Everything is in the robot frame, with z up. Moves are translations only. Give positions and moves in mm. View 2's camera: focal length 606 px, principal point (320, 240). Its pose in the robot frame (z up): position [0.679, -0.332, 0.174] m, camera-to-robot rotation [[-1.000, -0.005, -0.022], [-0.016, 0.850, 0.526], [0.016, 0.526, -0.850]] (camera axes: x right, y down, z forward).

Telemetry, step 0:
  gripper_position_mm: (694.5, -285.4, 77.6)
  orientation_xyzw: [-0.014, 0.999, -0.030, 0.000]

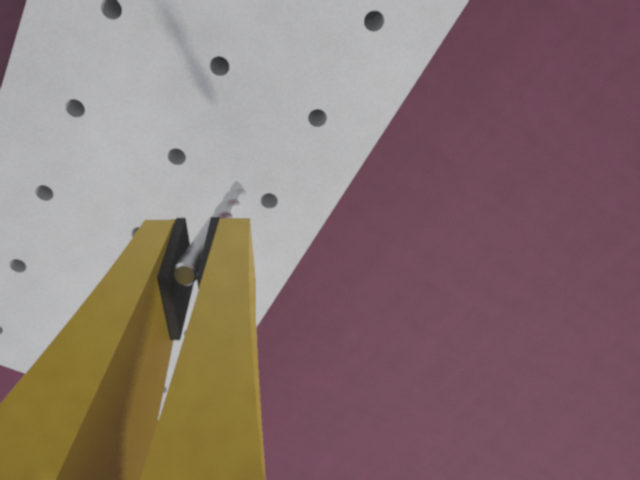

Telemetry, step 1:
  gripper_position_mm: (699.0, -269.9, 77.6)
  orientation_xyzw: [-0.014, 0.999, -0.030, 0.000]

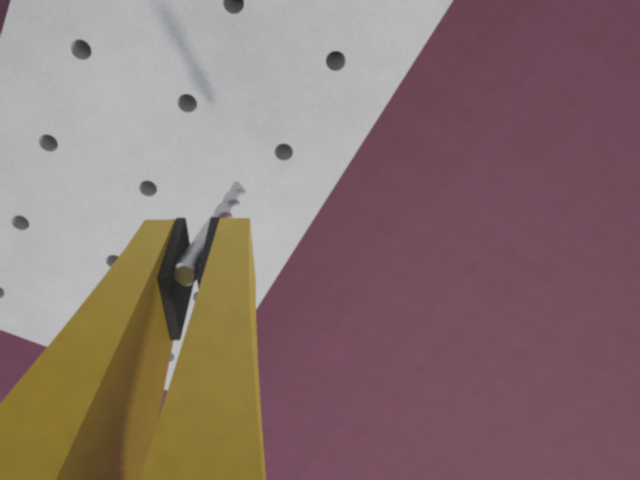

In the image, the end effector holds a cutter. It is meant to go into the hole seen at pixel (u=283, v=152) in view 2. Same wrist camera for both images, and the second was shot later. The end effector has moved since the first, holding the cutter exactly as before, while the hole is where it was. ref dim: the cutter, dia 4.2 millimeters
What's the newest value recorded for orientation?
[-0.014, 0.999, -0.030, 0.000]
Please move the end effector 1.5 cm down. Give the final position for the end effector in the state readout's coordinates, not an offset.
(699.0, -269.9, 62.6)
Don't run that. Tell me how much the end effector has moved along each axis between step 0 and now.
(4.5, 15.5, 0.0)
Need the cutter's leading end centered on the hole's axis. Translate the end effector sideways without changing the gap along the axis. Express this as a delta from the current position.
(-10.7, -2.4, 0.0)
